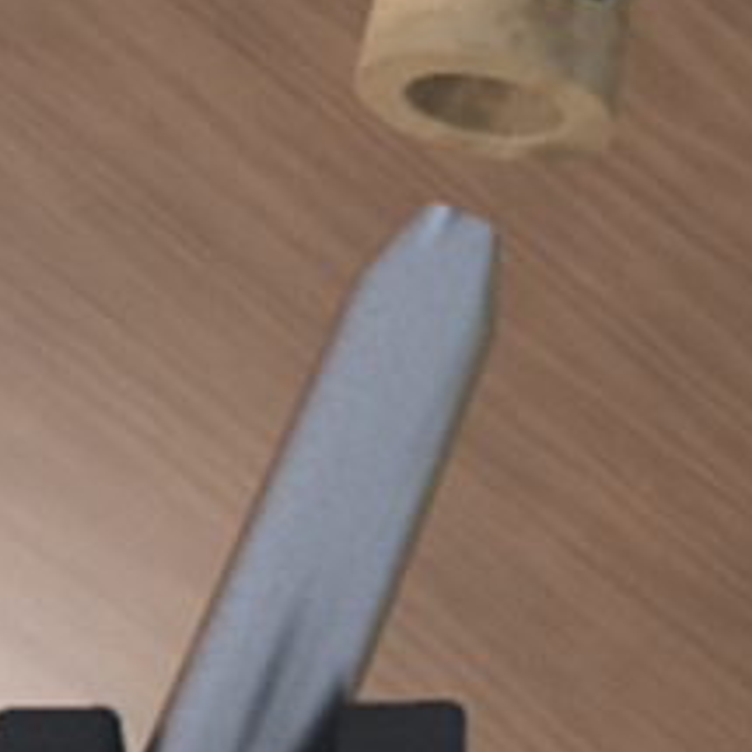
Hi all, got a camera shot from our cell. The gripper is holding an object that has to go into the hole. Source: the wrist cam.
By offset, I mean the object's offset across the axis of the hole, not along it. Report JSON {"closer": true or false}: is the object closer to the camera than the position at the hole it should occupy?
{"closer": true}
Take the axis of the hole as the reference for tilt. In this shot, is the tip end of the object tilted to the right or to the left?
It's tilted to the right.
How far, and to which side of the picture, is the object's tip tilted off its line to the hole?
11° to the right
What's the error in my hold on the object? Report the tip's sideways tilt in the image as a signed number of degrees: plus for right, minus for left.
11°
